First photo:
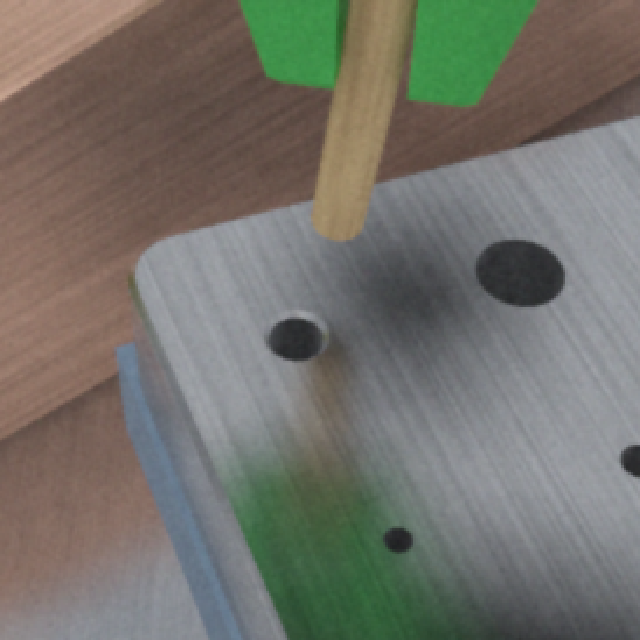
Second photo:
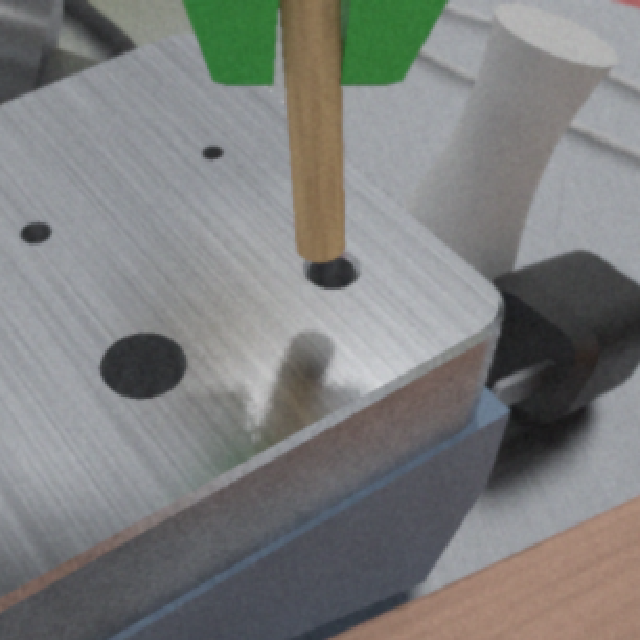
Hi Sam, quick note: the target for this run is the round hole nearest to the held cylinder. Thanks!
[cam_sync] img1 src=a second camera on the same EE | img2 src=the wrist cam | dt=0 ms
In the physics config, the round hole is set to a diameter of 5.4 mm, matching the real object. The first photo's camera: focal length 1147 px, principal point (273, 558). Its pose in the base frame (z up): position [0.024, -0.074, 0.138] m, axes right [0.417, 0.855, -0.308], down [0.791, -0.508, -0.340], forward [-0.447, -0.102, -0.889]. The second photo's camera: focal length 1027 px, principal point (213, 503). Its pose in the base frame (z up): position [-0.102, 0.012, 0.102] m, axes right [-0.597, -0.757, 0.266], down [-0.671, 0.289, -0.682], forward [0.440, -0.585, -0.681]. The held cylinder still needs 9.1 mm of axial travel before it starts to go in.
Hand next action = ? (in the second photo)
Tilt the held cylinder's back end 5° right and 4° toward the camera, pivoting on its tip. Move the held cylinder 1.3 mm right and 6.8 mm away from the camera. Then push it straight in.
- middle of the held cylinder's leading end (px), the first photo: (337, 221)
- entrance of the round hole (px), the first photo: (296, 335)
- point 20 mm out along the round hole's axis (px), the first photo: (308, 177)
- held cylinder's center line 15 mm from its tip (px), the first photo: (363, 99)
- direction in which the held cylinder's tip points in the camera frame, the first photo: [-0.09, 0.40, 0.91]
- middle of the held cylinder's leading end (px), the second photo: (320, 248)
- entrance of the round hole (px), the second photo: (331, 269)
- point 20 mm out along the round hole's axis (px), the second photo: (344, 112)
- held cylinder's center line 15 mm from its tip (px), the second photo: (314, 113)
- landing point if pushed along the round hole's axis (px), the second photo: (316, 313)
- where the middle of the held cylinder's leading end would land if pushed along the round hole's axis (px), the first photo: (329, 289)

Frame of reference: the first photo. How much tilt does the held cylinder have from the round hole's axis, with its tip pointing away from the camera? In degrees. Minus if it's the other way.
+5

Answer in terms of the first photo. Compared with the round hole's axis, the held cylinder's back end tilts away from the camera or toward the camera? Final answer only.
toward
